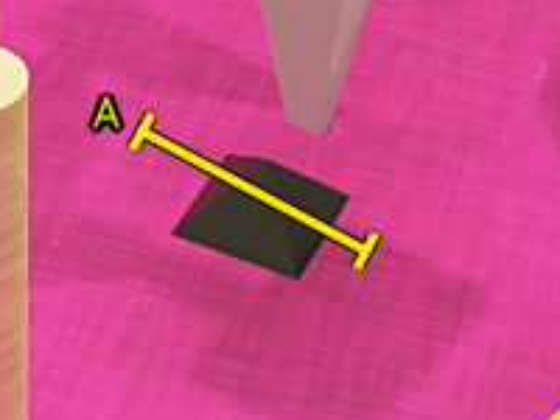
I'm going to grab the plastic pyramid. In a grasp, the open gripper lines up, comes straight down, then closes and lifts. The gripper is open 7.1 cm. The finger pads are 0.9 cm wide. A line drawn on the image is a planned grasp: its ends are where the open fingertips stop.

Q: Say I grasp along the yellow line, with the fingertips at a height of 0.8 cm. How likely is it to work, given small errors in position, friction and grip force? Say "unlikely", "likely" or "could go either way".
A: unlikely
